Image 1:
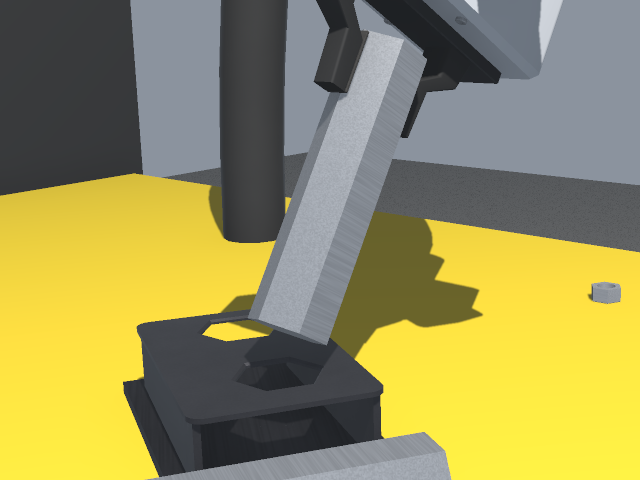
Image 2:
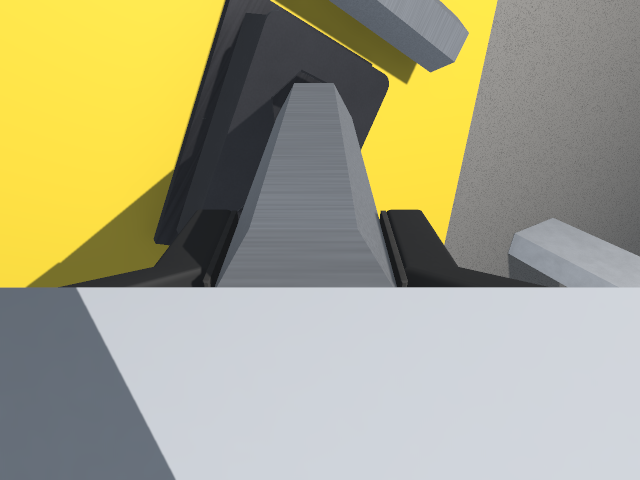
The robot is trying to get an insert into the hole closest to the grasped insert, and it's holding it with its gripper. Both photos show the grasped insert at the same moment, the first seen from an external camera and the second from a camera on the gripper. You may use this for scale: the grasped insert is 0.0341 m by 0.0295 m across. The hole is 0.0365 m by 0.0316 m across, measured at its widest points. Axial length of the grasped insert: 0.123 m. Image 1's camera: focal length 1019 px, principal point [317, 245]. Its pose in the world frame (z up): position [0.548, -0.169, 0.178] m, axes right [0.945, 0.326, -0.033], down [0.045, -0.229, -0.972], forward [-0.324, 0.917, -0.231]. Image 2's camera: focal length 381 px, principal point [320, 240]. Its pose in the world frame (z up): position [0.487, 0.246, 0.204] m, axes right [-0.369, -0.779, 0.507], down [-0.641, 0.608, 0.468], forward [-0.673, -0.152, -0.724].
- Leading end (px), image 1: [286, 331]
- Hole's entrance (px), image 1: [278, 373]
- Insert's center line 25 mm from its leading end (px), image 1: [308, 272]
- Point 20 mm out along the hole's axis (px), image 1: [276, 325]
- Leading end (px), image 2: [314, 118]
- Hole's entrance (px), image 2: [304, 112]
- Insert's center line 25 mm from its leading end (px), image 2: [313, 134]
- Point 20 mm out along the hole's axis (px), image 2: [325, 122]
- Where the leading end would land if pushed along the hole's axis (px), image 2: [297, 109]
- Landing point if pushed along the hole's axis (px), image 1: [288, 371]

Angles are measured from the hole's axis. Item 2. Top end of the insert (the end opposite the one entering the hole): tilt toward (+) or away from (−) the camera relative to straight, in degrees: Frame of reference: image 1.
-21.3°

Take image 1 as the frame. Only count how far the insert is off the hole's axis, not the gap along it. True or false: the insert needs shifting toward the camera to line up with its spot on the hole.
True

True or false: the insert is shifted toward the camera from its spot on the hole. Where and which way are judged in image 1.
False

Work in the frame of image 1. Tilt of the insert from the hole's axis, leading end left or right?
Left

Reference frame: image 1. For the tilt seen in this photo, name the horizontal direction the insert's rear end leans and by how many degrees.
Right, 22.3°
